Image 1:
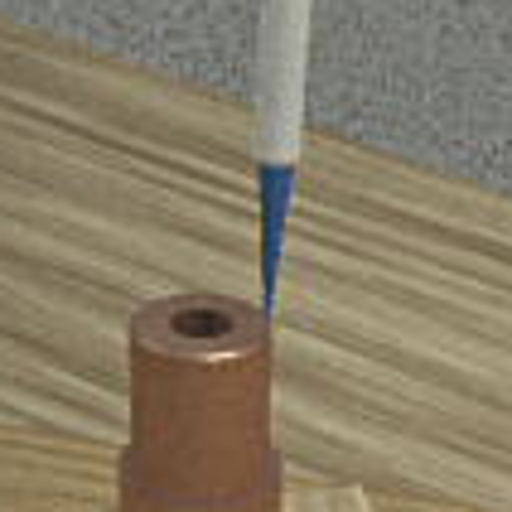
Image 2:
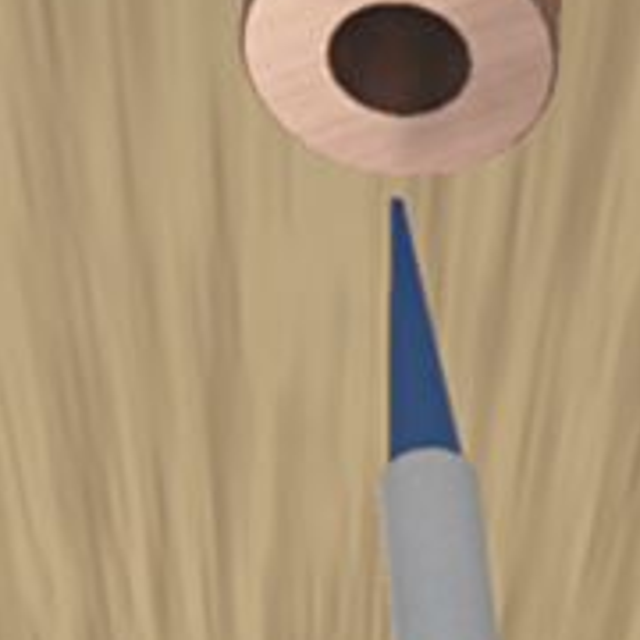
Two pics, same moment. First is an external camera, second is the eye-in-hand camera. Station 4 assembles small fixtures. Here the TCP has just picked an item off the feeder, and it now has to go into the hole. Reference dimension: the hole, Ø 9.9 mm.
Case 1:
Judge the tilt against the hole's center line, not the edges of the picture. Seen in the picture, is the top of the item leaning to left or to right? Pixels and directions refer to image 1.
right
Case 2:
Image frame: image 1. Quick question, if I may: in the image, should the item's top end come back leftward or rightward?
It should come back 2° leftward.
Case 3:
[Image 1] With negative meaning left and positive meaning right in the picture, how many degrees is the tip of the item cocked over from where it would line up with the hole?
-2°
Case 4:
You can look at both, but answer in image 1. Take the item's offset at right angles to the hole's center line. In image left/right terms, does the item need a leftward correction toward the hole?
Yes
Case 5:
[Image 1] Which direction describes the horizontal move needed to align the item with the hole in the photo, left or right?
Left
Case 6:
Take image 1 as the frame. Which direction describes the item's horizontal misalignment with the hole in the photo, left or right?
Right
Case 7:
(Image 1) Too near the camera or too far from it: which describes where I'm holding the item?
Too near the camera.
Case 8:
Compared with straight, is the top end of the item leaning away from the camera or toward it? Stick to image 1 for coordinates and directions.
Away
